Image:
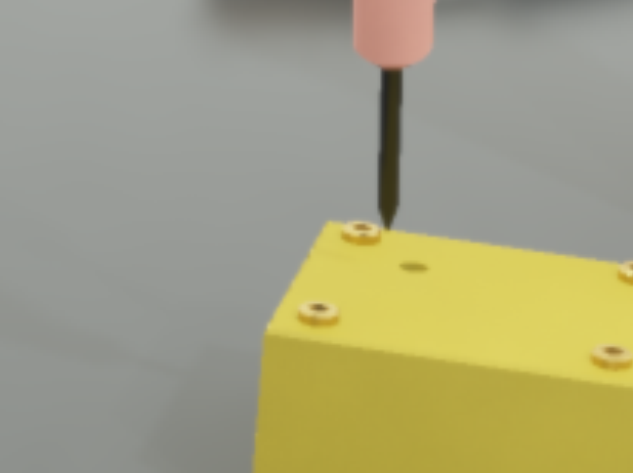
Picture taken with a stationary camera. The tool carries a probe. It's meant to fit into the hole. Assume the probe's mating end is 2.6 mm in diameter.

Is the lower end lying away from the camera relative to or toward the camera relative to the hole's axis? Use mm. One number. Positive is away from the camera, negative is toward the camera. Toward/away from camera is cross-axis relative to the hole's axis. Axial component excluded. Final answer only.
-4

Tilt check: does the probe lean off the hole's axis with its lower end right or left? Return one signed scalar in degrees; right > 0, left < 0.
3

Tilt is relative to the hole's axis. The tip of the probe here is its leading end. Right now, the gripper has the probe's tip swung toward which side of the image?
Right

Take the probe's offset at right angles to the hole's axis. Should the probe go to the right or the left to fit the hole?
It should go to the right.

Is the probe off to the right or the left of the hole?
It's off to the left.

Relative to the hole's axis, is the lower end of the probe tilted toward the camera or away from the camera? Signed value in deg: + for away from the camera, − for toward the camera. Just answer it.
21

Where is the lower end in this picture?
[387, 230]

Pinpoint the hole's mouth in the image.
[414, 267]

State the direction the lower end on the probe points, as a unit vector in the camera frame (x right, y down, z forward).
[-0.05, 0.65, 0.76]

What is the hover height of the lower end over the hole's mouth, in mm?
6 mm

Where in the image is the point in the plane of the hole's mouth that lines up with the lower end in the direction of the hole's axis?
[383, 274]

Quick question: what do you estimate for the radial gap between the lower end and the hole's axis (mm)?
5 mm
